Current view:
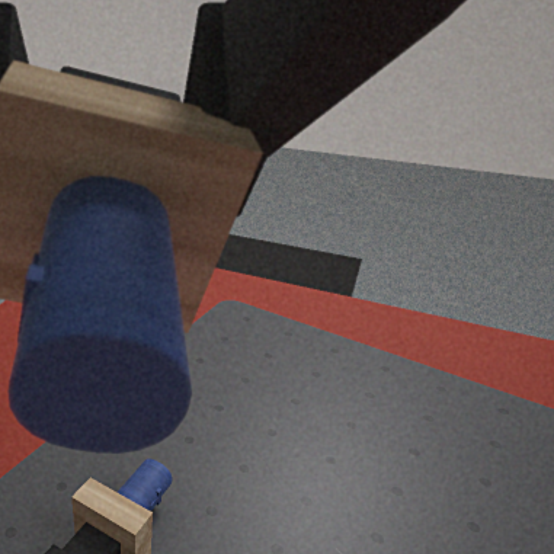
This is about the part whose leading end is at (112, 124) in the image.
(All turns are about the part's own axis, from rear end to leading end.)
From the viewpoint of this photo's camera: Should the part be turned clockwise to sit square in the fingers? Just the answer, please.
no

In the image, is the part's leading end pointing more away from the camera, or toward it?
away
